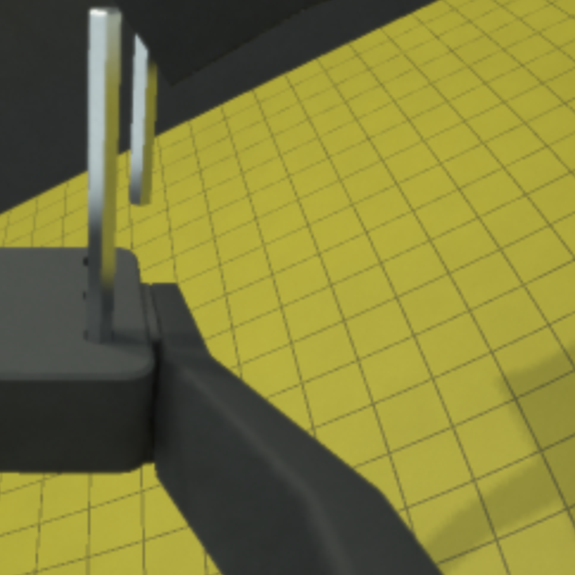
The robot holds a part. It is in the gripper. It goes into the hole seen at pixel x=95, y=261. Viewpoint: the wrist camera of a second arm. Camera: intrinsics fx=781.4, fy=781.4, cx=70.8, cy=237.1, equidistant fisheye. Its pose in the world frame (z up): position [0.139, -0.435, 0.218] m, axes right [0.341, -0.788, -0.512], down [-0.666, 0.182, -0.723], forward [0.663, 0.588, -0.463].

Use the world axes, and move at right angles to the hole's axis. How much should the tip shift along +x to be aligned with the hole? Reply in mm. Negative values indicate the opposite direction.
-8
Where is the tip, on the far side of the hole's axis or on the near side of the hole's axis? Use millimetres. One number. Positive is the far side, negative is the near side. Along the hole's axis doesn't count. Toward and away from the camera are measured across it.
6
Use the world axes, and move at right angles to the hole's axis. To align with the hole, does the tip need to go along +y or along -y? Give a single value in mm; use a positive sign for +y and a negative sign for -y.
3
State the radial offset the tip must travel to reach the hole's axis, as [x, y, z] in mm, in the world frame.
[-7.8, 3.3, 4.4]
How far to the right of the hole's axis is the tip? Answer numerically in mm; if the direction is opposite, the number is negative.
7
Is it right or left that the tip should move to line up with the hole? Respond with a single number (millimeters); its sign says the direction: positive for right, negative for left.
-7
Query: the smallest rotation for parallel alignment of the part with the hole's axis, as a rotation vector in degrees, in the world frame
[0, -1, 0]
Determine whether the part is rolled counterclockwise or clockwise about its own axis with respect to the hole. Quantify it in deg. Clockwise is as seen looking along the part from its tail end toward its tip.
Unclear from this view: probably between 23 degrees clockwise and 22 degrees counterclockwise. I'd look again from closer, or from another side.
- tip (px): (139, 202)
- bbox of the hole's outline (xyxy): [82, 255, 108, 268]
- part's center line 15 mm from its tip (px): (143, 117)
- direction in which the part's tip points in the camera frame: [-0.01, 0.90, 0.44]
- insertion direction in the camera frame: [0.00, 0.90, 0.44]
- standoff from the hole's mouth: 8 mm
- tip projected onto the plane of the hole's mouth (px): (137, 245)
